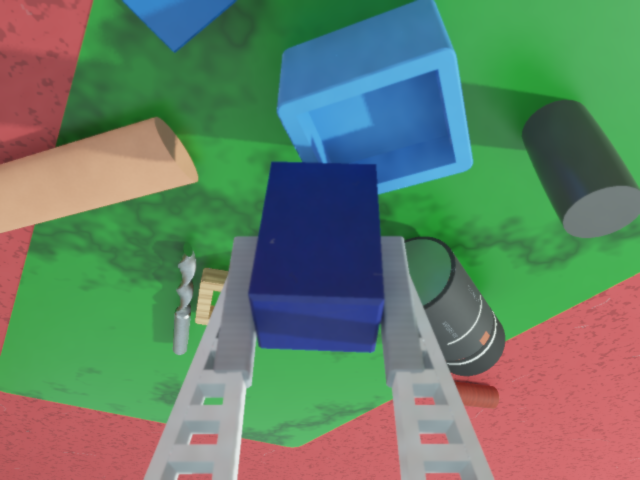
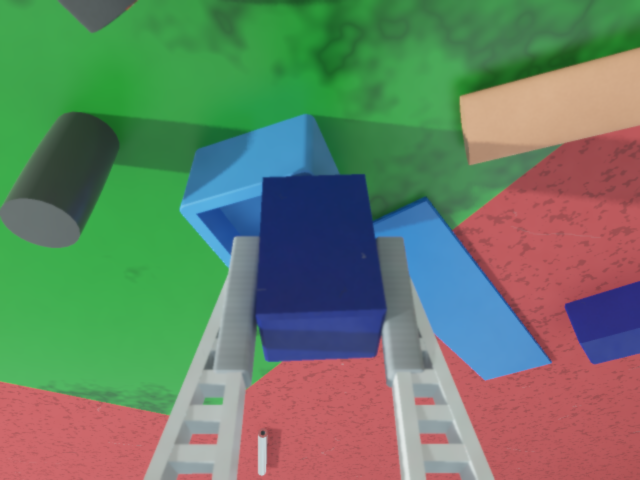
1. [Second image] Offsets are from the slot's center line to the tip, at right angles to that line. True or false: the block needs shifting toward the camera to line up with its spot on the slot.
False

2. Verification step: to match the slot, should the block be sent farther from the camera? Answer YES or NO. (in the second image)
YES

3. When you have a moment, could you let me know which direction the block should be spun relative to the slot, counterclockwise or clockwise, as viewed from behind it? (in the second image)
Counterclockwise

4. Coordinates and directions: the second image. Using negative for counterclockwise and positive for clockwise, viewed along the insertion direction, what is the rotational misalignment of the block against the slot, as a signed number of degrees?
+21°

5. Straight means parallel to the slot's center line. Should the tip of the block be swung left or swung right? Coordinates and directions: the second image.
It should be swung right.

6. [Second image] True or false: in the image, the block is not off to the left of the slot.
True
